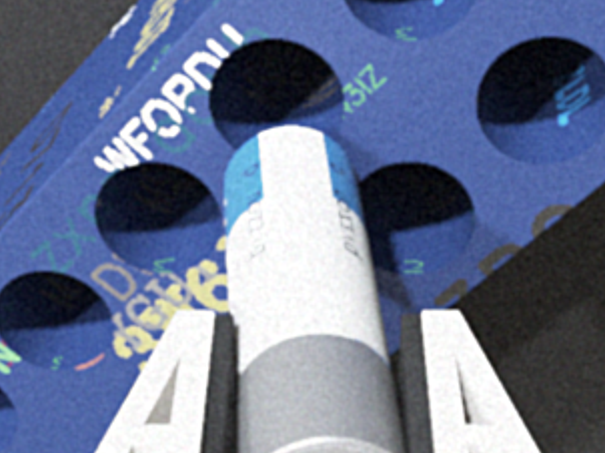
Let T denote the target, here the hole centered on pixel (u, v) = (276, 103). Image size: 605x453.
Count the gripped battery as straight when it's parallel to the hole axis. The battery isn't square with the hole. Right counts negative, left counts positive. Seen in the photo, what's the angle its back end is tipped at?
-8°

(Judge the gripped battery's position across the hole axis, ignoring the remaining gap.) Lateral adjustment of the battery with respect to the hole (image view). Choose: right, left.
Left

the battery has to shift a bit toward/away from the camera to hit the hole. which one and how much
toward, 10.0 mm
